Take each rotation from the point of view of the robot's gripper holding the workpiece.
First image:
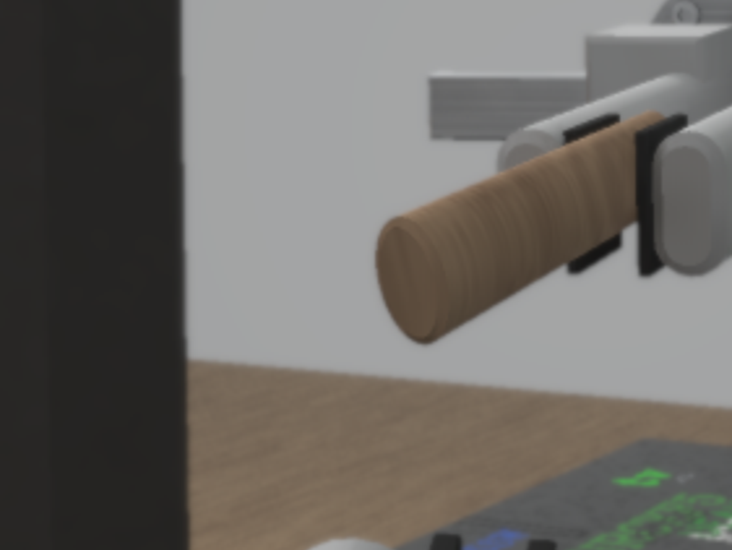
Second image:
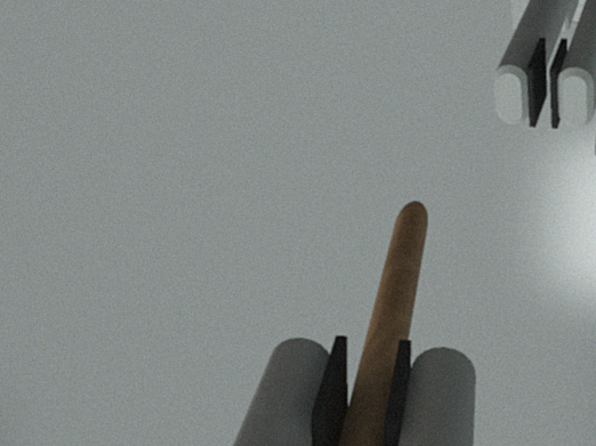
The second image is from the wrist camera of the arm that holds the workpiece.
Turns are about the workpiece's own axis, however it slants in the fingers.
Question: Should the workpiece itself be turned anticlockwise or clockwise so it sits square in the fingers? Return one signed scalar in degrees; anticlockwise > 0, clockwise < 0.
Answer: +13
